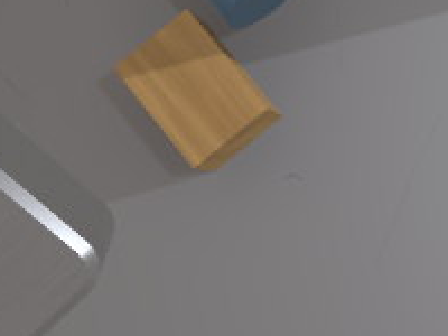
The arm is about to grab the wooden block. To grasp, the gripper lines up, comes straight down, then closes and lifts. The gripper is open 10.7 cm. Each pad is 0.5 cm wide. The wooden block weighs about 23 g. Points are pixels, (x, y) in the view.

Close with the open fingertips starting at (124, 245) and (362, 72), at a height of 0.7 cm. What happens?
The fingers miss it, and close on air.
